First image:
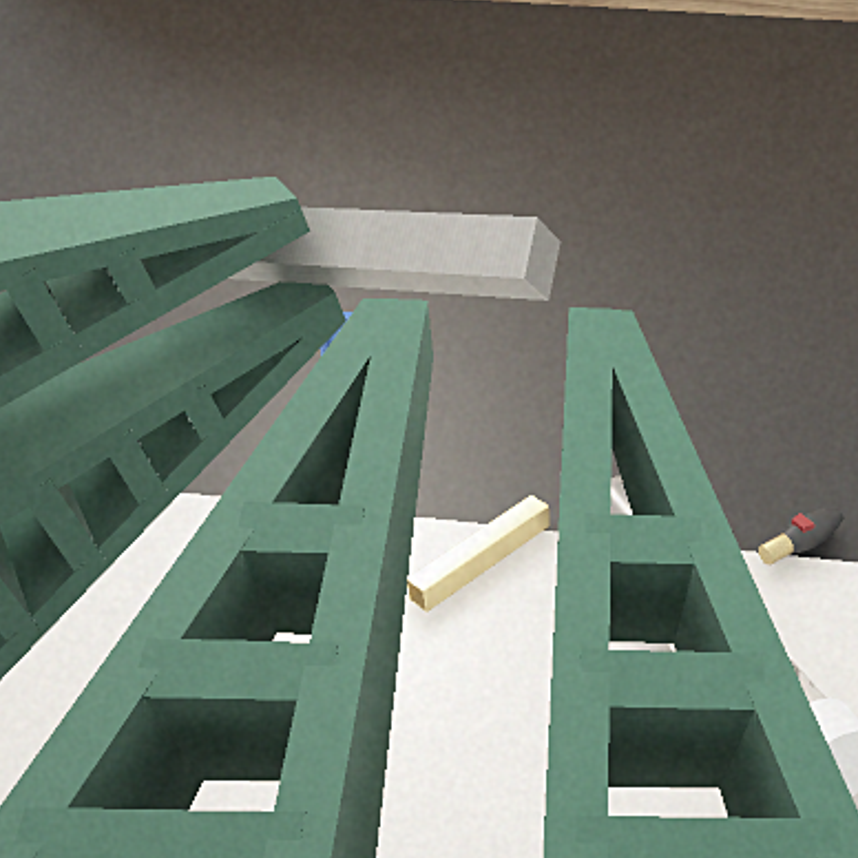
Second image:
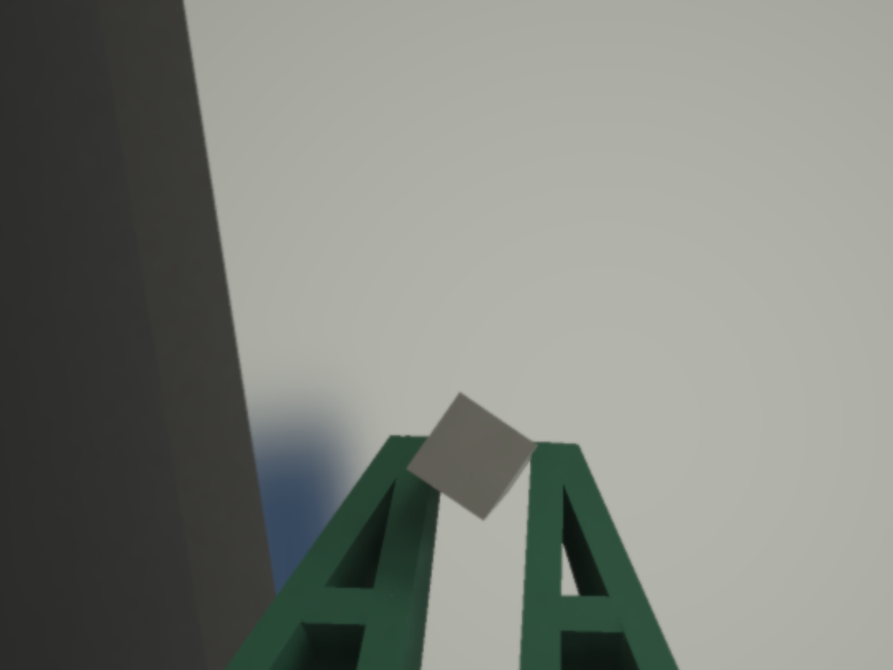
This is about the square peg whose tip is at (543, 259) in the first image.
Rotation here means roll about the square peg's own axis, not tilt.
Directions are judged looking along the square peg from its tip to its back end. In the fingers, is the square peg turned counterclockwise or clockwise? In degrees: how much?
Counterclockwise, 32°
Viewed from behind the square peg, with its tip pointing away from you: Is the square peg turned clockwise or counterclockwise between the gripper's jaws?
Clockwise
